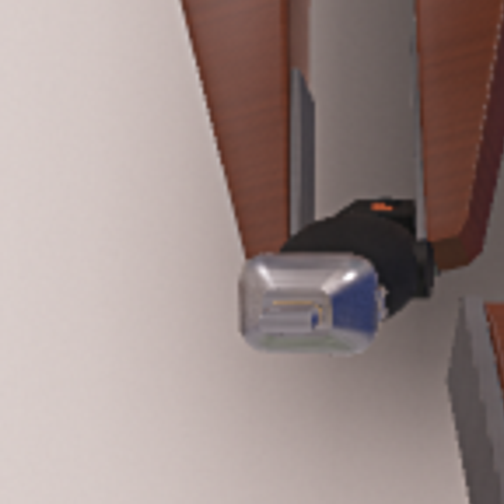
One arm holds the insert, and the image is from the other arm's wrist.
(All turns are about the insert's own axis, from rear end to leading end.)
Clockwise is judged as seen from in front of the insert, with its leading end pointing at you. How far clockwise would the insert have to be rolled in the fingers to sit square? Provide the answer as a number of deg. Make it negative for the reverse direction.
-15

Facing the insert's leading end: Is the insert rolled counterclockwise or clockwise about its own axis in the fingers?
Clockwise

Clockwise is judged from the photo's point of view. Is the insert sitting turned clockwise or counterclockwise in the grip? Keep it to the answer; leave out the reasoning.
Clockwise
